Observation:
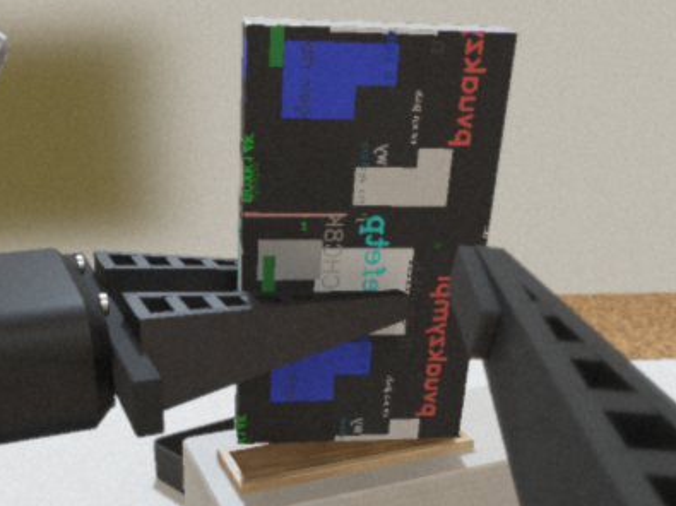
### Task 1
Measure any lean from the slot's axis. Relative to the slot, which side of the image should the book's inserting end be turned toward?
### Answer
Right
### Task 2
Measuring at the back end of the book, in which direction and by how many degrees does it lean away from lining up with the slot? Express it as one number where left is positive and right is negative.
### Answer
-2°
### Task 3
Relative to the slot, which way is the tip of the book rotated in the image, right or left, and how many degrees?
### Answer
Left, 2 degrees
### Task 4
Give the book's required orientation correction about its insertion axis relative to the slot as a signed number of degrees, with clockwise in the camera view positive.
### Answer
-14°
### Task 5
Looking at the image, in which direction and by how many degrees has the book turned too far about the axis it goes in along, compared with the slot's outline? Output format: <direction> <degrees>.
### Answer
clockwise 14
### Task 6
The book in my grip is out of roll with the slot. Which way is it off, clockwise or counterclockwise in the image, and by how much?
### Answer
Clockwise, by 14°.
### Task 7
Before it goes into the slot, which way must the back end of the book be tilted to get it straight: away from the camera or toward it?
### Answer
The back end must be tilted 3° away from the camera.
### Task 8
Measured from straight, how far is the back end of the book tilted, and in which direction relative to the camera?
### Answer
3°, toward the camera
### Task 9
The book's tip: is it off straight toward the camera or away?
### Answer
Away, by 3°.
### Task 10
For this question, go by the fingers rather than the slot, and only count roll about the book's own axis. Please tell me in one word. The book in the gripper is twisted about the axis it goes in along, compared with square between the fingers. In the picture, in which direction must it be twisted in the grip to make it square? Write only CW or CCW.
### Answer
CCW
